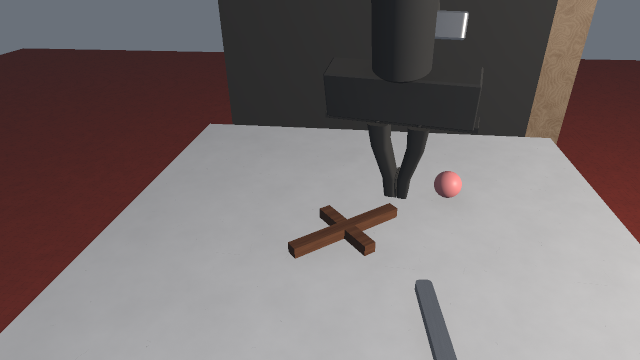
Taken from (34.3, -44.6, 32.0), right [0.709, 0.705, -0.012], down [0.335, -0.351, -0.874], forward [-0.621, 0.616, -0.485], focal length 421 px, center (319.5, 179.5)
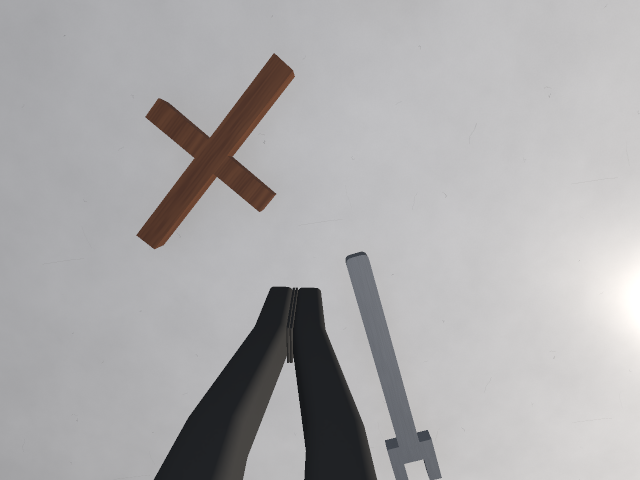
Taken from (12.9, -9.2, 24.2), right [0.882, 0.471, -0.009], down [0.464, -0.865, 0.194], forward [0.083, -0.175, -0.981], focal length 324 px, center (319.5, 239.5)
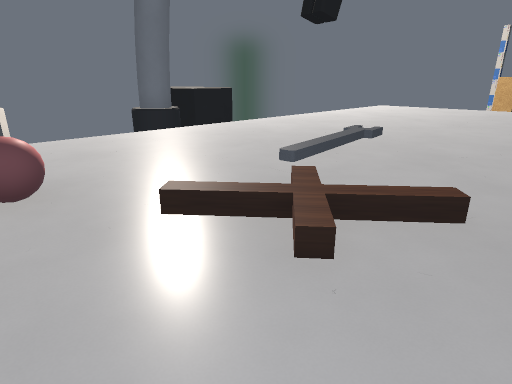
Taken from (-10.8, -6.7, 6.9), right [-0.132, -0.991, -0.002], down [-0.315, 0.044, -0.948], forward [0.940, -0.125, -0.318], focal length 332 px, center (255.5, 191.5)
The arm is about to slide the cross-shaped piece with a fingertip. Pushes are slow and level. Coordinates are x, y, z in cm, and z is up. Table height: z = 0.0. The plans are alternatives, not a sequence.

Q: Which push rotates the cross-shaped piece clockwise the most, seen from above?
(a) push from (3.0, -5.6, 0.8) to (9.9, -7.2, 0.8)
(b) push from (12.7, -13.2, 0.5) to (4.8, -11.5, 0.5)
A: (a)

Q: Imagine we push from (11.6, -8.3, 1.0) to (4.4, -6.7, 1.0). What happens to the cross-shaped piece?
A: It slides, and turns counterclockwise by about 30° (seen from above).

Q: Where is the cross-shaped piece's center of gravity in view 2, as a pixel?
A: (214, 157)

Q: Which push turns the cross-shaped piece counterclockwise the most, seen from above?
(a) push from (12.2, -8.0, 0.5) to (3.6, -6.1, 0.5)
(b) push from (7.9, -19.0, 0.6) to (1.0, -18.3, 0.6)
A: (a)

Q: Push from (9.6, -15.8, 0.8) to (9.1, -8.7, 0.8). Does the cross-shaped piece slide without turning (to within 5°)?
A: No.

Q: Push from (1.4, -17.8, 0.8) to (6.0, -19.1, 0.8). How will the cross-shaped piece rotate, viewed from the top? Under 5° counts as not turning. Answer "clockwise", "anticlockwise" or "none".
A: anticlockwise

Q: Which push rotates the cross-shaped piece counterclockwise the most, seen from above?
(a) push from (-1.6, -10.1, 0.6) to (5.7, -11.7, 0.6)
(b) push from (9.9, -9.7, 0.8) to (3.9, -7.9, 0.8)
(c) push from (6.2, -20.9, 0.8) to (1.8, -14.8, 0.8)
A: (b)

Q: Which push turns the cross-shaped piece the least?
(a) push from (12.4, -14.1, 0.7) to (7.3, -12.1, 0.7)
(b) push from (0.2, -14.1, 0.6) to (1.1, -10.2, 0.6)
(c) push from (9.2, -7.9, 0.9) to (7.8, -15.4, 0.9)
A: (a)
